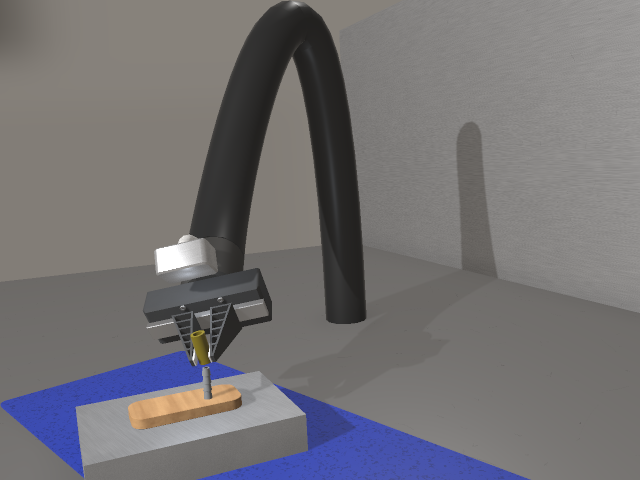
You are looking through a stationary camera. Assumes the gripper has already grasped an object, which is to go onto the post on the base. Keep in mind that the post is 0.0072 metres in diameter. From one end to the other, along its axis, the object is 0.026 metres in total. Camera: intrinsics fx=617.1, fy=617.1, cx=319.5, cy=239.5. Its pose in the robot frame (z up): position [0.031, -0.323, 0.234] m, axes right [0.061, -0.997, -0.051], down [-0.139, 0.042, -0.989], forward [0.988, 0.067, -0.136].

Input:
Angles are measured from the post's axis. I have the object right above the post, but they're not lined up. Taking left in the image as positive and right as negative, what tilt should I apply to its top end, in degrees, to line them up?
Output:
-12°
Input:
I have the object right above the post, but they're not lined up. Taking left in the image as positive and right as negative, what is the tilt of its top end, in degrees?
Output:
12°
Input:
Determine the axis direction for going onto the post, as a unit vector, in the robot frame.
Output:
[0.00, 0.00, -1.00]
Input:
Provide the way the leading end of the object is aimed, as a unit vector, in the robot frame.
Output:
[0.16, -0.17, -0.97]
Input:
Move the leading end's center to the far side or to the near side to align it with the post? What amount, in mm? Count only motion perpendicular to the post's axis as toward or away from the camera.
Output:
Can't tell exactly from this view: somewhere between 11.0 mm to the near side and 0.0 mm. A closer look or another angle would help.
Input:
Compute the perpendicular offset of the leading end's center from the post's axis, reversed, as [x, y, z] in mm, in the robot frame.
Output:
[-1.6, 0.4, 0.0]
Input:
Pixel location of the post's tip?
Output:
[205, 367]
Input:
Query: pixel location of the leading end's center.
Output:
[206, 361]
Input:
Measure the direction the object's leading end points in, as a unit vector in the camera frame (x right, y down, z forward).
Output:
[0.23, 0.93, 0.28]
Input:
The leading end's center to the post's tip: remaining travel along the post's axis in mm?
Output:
4.7 mm
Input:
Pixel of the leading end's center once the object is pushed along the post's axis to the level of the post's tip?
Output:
[206, 367]
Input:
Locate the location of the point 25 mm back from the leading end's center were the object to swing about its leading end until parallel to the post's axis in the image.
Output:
[204, 332]
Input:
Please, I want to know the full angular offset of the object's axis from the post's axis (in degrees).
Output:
14°
